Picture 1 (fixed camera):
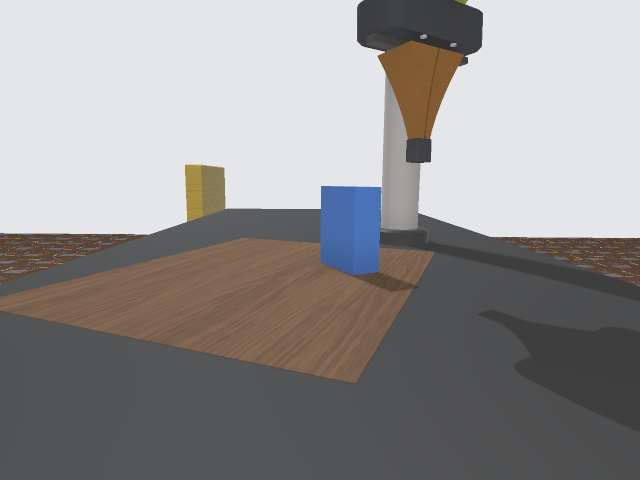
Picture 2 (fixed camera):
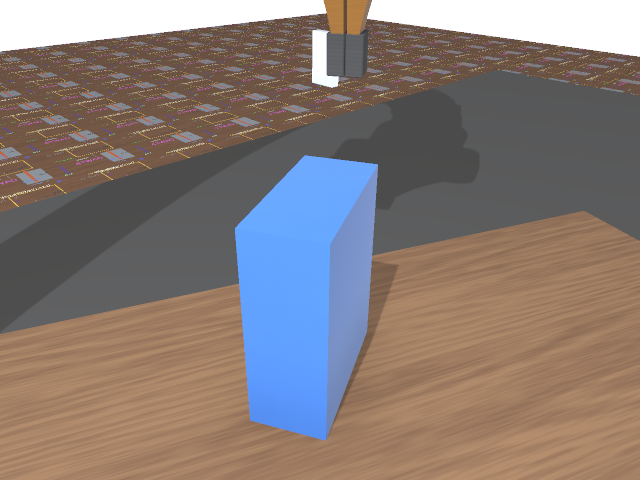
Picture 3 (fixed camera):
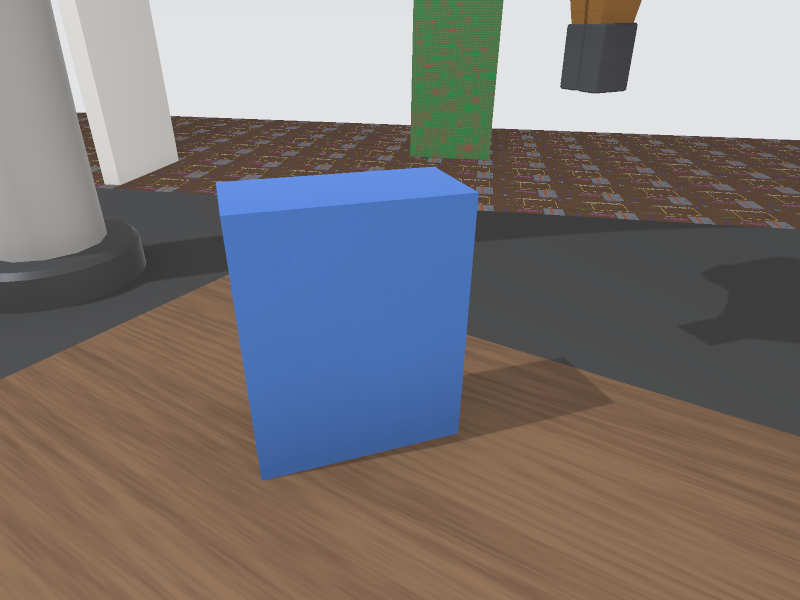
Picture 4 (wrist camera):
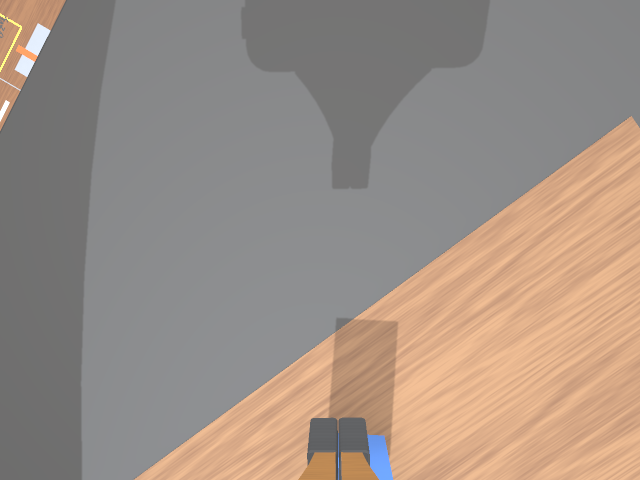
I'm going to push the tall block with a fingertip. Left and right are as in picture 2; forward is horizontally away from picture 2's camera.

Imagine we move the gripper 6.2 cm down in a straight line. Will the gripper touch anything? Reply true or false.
false
